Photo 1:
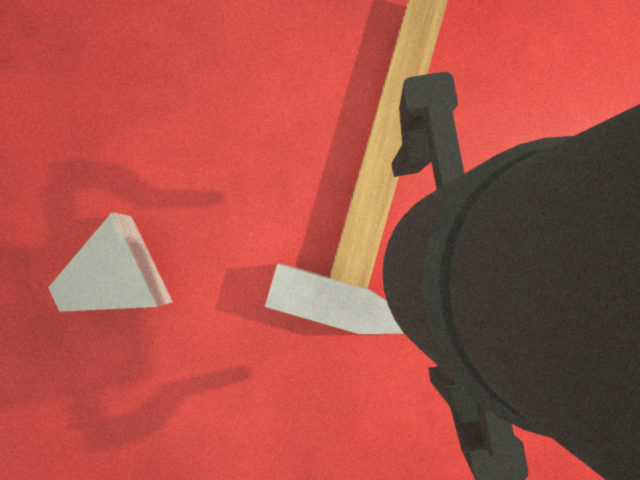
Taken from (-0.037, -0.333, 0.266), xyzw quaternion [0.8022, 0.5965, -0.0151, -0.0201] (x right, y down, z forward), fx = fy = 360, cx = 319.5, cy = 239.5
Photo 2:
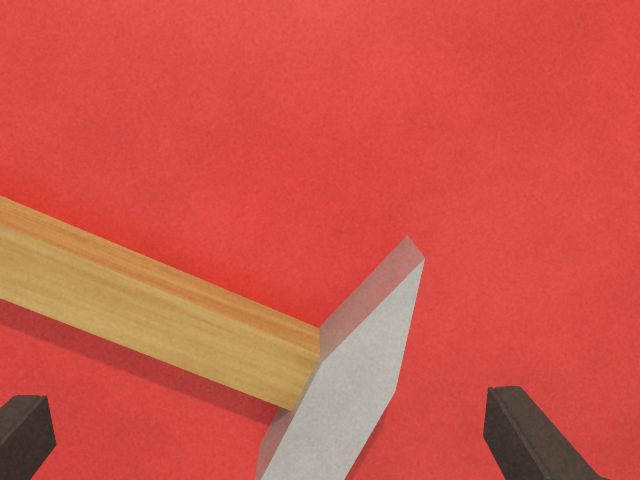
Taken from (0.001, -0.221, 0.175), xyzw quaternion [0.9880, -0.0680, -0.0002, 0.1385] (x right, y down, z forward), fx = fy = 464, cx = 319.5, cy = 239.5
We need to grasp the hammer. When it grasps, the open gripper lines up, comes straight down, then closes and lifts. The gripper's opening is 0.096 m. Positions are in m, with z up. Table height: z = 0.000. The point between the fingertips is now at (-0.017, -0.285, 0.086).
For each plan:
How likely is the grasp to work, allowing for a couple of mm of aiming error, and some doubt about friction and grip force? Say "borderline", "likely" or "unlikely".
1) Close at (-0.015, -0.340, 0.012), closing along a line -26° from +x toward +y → likely
